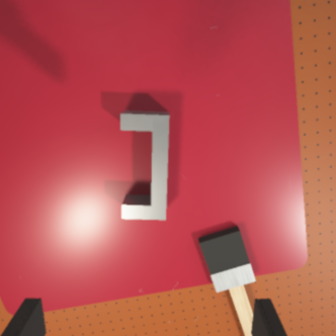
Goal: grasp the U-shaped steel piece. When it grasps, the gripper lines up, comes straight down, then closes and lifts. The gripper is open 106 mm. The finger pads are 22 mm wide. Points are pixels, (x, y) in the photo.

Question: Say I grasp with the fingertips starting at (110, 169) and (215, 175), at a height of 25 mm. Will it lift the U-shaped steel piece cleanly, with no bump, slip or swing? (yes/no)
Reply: yes
